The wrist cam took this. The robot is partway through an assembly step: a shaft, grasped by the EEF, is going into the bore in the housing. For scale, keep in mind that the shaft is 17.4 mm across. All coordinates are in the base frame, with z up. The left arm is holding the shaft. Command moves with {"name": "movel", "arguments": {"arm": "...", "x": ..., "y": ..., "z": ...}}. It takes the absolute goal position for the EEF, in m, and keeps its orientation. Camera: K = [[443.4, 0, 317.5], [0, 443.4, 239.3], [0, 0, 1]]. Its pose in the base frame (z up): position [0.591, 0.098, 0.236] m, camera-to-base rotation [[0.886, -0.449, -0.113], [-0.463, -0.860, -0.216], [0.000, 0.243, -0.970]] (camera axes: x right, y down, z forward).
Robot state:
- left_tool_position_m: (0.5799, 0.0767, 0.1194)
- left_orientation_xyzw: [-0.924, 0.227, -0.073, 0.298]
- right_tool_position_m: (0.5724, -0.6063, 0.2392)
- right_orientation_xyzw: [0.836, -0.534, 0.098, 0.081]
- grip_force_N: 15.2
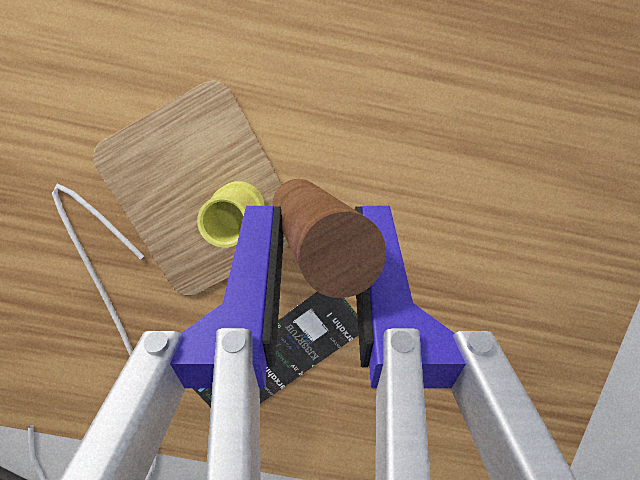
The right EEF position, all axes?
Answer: (0.5724, -0.6063, 0.2392)

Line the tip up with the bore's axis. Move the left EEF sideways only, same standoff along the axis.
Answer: {"name": "movel", "arguments": {"arm": "left", "x": 0.5350, "y": 0.0775, "z": 0.1194}}

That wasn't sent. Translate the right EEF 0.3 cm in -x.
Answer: {"name": "movel", "arguments": {"arm": "right", "x": 0.5694, "y": -0.6063, "z": 0.2392}}
